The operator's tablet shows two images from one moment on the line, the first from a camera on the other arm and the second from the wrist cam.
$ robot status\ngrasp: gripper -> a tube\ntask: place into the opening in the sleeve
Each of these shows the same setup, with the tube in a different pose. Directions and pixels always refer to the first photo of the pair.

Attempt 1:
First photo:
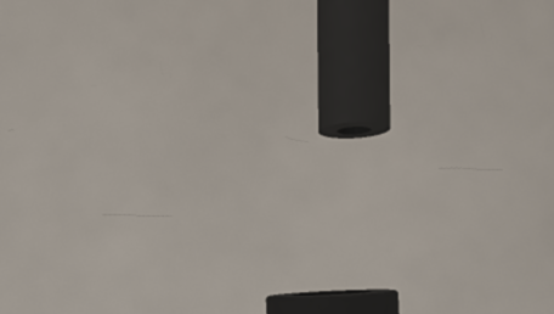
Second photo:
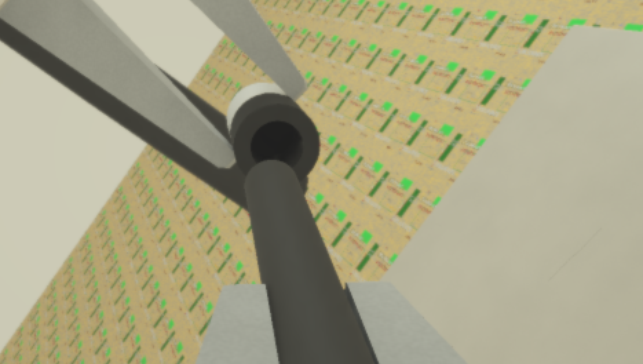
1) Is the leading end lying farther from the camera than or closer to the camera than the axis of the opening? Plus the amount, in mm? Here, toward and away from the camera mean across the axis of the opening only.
0.0 mm
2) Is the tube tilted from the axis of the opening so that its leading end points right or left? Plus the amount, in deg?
left, 2 degrees
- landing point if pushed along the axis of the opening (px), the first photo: (361, 291)

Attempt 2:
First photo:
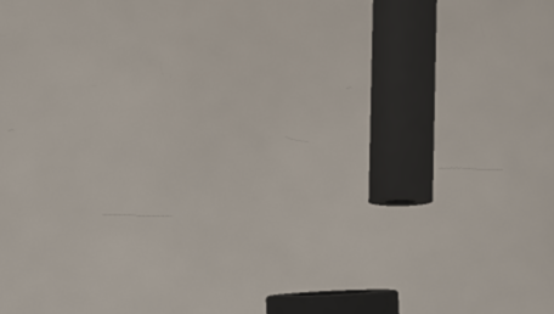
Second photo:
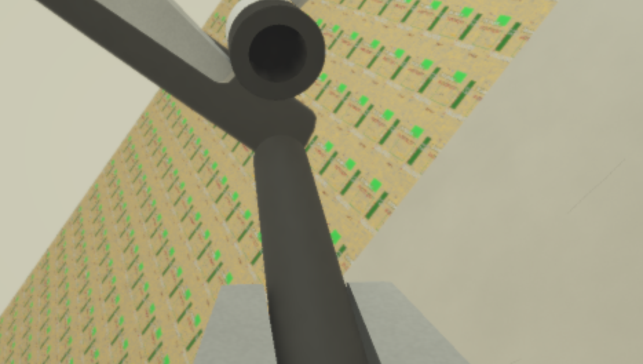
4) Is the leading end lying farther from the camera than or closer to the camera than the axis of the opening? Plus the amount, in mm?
farther, 17.2 mm
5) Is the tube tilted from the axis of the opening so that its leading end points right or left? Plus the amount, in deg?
left, 4 degrees
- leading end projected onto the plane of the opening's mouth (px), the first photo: (404, 286)

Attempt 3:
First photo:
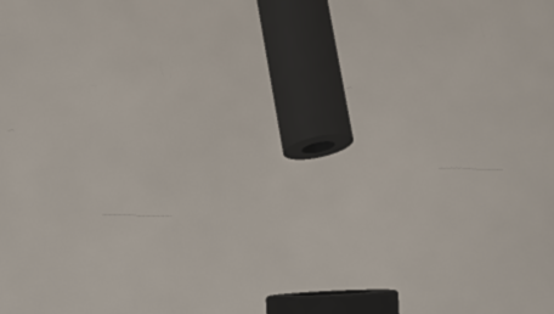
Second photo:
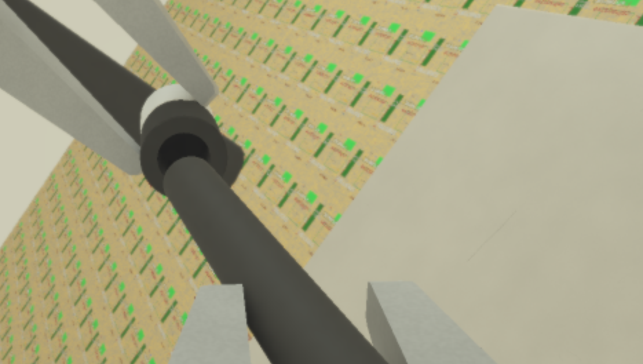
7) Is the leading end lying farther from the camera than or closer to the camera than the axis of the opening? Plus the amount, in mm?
closer, 1.2 mm
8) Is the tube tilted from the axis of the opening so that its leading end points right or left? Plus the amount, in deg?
right, 7 degrees
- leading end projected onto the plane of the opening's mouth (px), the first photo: (325, 293)
